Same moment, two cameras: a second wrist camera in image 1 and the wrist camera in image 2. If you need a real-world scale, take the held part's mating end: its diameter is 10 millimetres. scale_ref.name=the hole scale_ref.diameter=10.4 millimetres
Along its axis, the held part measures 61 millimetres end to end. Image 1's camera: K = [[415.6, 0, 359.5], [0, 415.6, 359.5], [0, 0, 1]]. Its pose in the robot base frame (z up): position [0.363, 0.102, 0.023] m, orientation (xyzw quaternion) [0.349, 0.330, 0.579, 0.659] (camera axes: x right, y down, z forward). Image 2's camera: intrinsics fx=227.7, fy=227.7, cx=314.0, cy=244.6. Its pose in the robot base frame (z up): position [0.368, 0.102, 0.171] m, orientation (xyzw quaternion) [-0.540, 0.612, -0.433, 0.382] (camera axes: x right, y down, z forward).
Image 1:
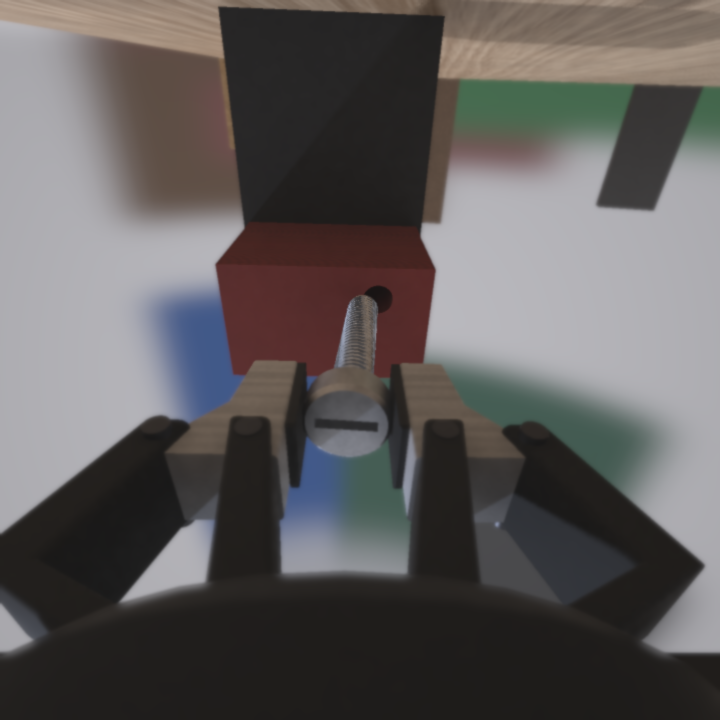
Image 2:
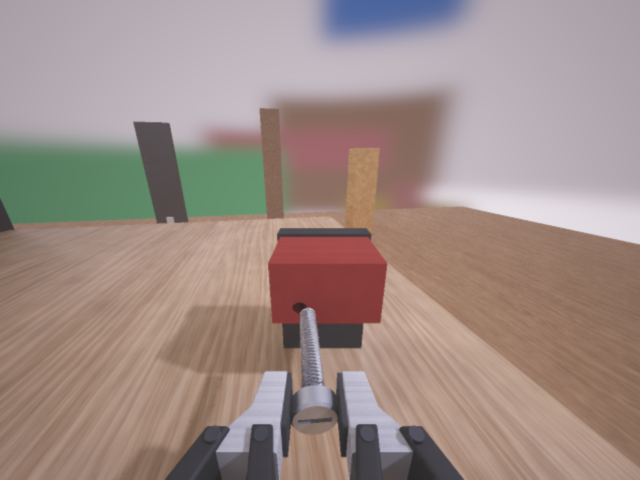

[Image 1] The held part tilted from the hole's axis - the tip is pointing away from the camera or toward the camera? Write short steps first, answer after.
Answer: If it were straight, the held part would be seen about 26° from end-on
It's seen about 23° from end-on
Its back end leans 26 - 23 = 3° toward the camera, so its tip points away from the camera
Answer: Away

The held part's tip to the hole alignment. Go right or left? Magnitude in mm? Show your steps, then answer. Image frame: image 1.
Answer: Tip at [362, 308], hole at [377, 299]
Gap along the axis ≈ 5.8 mm
Pushed straight in, it lands at [362, 300]
Its miss has a component of 15.3 px left
Scale that way ≈ 2.92 px/mm
Offset = 15.3 / 2.92 = 5.2 mm
Answer: 5.2 mm right

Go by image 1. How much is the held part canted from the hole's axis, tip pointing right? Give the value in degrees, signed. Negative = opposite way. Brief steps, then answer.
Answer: Tip at [362, 308]
50 mm back along its center line: [350, 393]
If it were straight, that would be at [366, 402]
The difference has a component of 15.0 px left
At about 4.37 px/mm, that's 15.0 / 4.37 = 3.4 mm
Its back end leans asin(3.4 / 50) = 4° that way, so its tip points right
Answer: 4

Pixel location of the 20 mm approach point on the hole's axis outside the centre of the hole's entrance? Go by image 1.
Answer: [381, 327]

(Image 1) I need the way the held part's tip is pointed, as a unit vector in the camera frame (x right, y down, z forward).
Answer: [0.06, -0.50, 0.87]

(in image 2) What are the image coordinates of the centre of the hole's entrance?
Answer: [299, 309]

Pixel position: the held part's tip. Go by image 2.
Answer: [307, 314]

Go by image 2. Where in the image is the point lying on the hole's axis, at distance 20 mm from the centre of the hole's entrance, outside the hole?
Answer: [297, 330]

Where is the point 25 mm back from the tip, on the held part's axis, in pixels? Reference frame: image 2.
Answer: [309, 345]

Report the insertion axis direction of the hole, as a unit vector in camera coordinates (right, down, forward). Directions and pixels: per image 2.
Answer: [0.00, -0.33, 0.94]

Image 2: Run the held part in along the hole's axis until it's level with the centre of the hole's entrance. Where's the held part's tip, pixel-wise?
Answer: [307, 308]

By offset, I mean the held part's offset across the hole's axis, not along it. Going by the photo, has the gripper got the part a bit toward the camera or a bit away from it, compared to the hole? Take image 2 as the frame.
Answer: A bit toward the camera, 0.9 mm.
